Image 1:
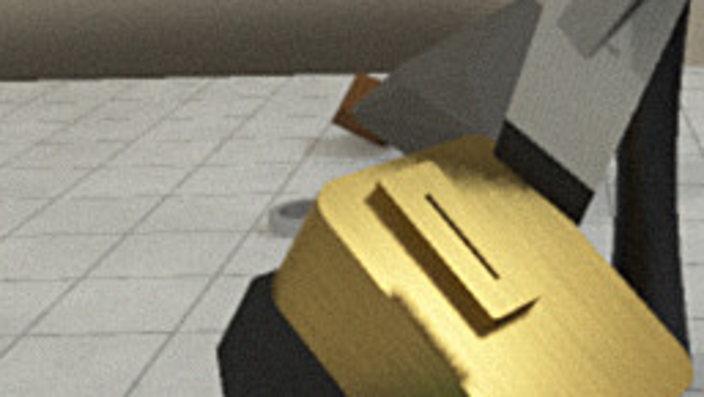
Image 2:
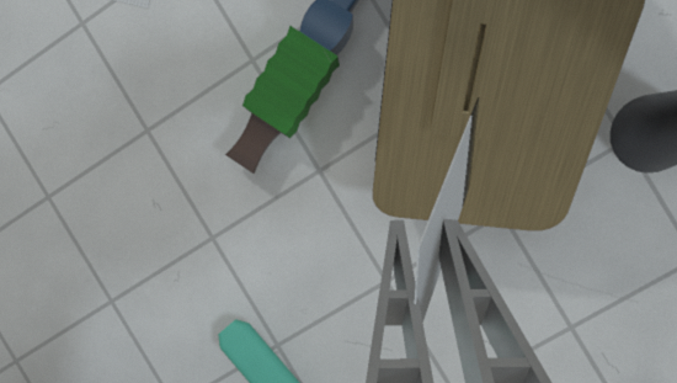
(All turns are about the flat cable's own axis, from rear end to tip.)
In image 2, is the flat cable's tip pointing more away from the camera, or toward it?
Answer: Away
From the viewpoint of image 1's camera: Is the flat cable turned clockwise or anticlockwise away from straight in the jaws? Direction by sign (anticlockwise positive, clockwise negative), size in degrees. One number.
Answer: +3
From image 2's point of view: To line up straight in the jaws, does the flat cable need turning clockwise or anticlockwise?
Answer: Clockwise
